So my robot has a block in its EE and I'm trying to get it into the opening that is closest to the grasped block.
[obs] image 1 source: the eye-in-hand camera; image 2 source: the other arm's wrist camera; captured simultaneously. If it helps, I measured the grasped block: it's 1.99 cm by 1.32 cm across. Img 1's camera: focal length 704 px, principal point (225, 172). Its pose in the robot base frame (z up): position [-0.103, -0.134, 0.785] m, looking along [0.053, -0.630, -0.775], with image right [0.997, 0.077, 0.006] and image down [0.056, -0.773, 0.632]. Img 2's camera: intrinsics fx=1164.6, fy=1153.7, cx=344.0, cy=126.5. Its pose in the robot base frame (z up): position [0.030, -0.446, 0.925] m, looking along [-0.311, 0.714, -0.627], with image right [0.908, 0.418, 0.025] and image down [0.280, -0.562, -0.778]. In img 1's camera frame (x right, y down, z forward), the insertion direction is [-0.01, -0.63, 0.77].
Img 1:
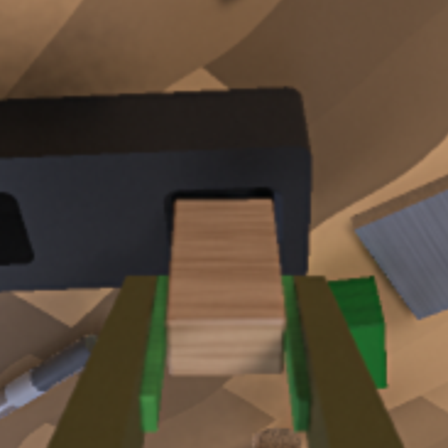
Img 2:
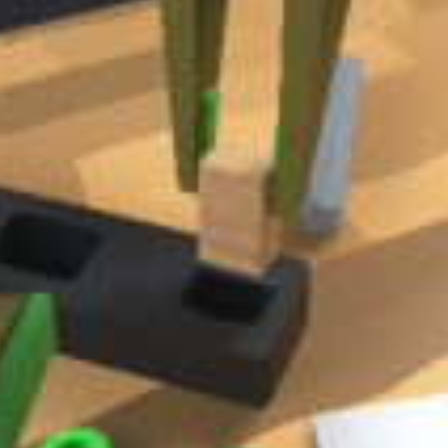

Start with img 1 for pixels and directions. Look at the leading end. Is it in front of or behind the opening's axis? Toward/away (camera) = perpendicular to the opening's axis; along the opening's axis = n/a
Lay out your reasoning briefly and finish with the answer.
Img 1: leading end at (224, 224), opening at (224, 221)
Img 2: leading end at (237, 257), opening at (228, 293)
Let g be the gap along the axis, d the offset away from img 1's camera, and s the offset to the right in img 1
s ≈ -0.1 mm
In img 1 it looks 0.6 mm out along the axis: 0.68 g + 0.73 d = 0.6
In img 2 it looks 10.6 mm out along the axis: 0.68 g - 0.65 d - 0.33 s = 10.6
Solving: g = 8.6 mm, d = -7.2 mm
=> In front
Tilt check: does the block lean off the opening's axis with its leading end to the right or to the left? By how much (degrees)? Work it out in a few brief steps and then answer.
Leading end at (224, 224)
30 mm back along its center line: (225, 327)
If it were straight, that would be at (224, 341)
The difference has a component of 1.1 px to the right
At about 5.69 px/mm, that's 1.1 / 5.69 = 0.2 mm
Its tail end leans asin(0.2 / 30) = 0° that way
=> 0°
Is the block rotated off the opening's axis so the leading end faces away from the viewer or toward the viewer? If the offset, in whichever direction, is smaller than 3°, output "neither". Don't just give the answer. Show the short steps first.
If it were straight, the block would be seen about 43° from end-on
It's seen about 37° from end-on
Its tail end leans 43 - 37 = 6° toward the viewer, so its leading end points away from the viewer
=> Away
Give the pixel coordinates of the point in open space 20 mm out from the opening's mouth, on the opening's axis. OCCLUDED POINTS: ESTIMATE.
(224, 288)
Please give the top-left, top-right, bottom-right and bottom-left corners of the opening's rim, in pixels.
(169, 196), (275, 191), (275, 245), (176, 249)
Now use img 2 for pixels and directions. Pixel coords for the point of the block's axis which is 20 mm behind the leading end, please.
(239, 203)
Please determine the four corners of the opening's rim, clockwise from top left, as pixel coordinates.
(203, 265), (275, 283), (255, 322), (181, 303)
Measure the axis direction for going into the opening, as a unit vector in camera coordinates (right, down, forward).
[-0.03, 0.78, 0.63]
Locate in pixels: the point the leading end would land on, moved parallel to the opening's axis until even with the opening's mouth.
(238, 276)
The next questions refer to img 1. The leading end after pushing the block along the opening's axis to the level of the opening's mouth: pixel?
(223, 197)
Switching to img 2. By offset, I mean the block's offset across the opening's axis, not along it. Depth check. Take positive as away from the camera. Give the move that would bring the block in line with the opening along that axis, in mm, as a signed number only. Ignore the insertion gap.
-6.5
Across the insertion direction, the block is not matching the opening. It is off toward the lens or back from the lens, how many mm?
Back from the lens, 6.5 mm.
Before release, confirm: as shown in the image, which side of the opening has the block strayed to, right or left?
Right
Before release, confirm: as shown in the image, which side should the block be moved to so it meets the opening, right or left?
Left
